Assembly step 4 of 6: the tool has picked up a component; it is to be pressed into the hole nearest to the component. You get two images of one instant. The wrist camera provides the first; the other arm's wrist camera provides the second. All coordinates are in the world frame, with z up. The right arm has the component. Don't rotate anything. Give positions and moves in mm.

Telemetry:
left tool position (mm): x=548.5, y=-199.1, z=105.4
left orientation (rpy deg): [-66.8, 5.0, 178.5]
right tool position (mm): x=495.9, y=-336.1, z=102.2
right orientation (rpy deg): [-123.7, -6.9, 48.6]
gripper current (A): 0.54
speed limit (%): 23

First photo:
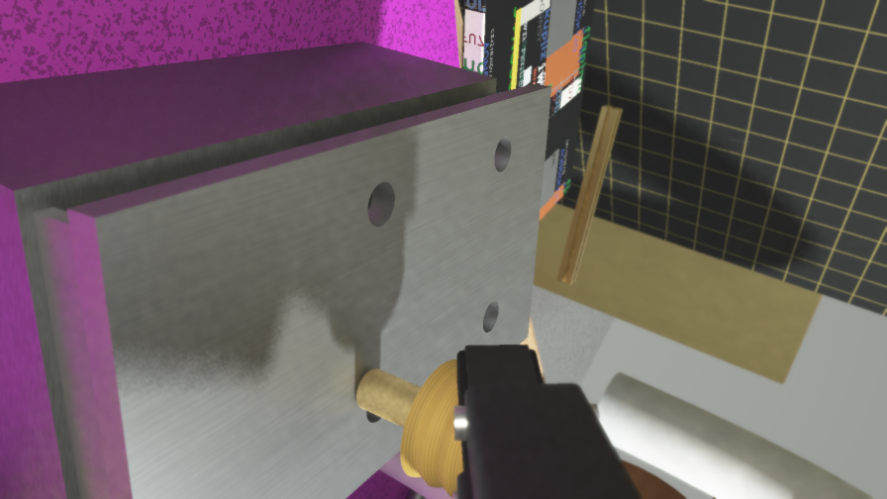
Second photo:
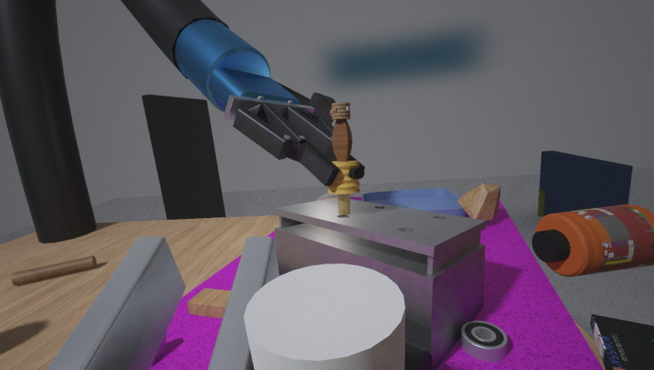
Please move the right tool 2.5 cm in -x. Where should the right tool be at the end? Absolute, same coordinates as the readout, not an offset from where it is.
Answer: x=470.9, y=-336.1, z=102.2
